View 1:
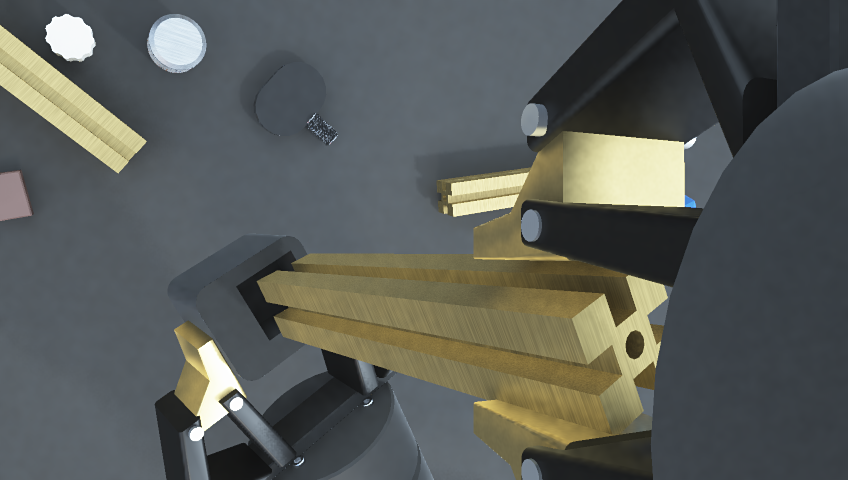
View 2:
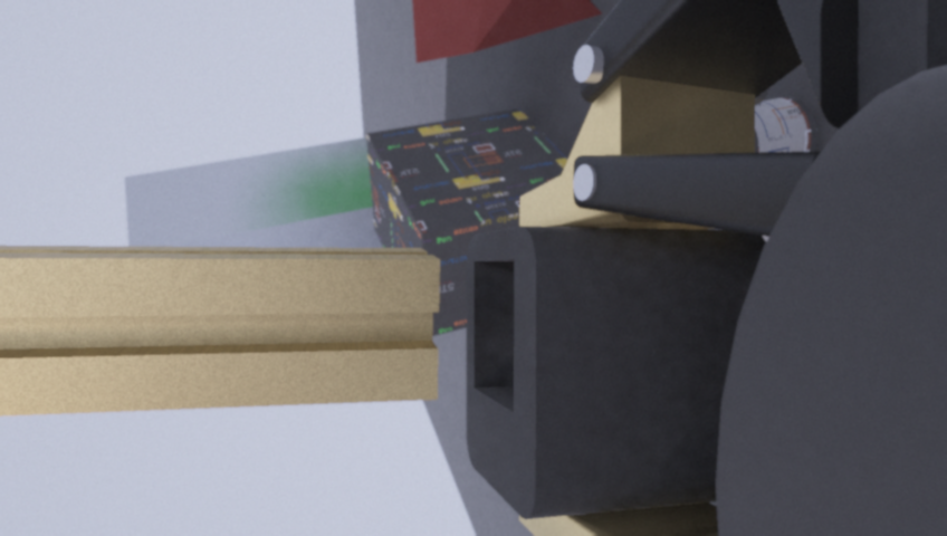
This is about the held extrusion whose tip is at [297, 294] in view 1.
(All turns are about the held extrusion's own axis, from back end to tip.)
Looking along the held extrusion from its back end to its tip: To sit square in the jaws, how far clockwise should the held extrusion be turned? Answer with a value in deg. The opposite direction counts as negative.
25.7
